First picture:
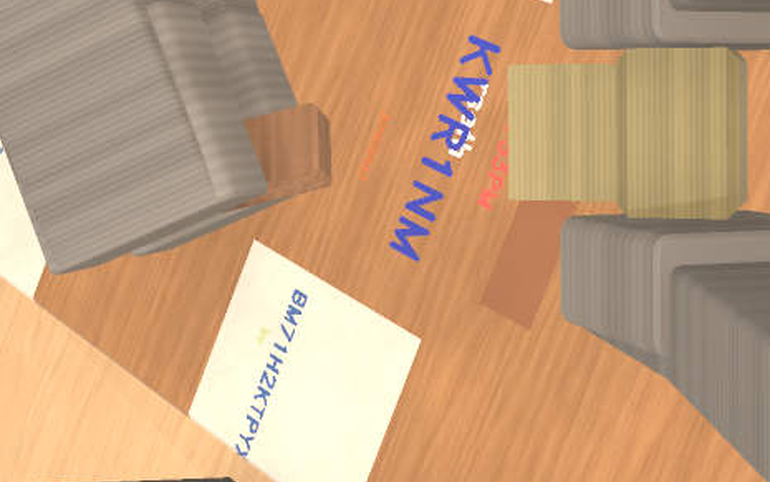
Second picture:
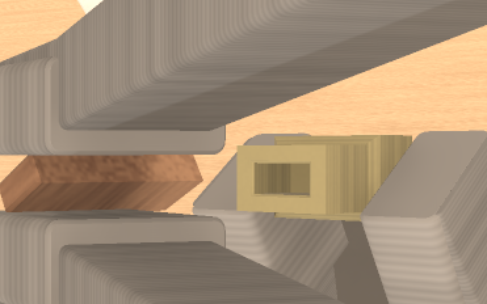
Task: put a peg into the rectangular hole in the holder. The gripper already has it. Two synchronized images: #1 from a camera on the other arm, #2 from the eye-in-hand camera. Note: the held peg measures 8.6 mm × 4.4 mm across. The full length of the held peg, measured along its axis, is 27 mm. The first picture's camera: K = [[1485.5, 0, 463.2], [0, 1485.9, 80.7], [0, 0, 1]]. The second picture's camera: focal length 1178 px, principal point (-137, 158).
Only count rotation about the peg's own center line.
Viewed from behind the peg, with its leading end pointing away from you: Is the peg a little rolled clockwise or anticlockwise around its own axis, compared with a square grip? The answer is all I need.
Anticlockwise
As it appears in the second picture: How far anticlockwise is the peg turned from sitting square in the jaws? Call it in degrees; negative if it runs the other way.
29
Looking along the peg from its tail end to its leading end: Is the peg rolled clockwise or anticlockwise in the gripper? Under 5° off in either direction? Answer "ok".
Anticlockwise
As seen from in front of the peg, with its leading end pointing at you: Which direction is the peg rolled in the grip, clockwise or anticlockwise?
Clockwise
